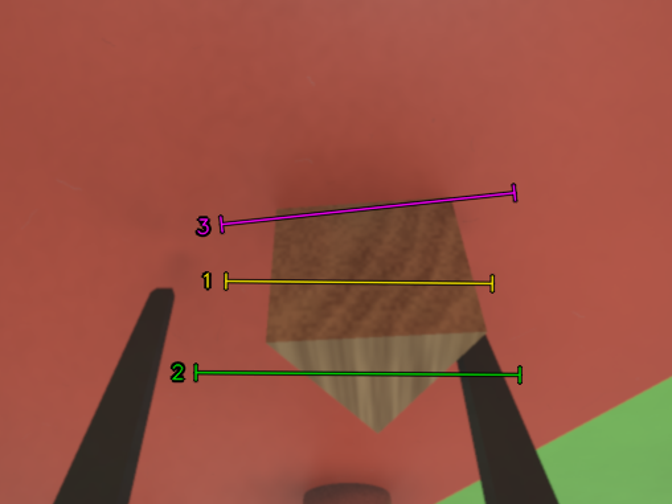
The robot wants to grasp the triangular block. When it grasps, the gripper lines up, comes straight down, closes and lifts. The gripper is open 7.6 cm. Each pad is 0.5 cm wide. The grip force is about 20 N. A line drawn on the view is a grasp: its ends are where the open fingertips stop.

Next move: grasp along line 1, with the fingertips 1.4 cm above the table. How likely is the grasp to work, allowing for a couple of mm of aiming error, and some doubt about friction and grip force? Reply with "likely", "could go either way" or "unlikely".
likely
